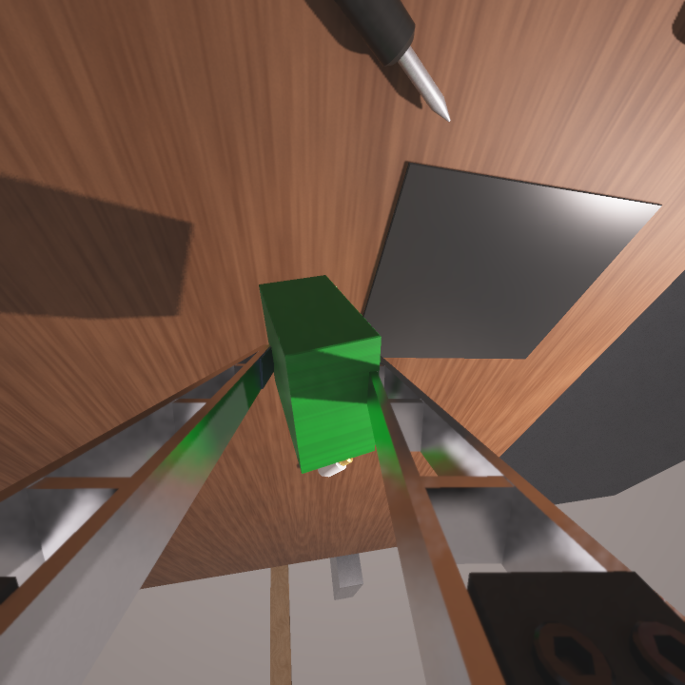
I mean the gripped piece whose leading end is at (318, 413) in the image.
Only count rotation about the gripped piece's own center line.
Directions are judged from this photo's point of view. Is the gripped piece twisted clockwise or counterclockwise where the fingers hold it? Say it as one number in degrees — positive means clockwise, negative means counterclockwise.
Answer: -19
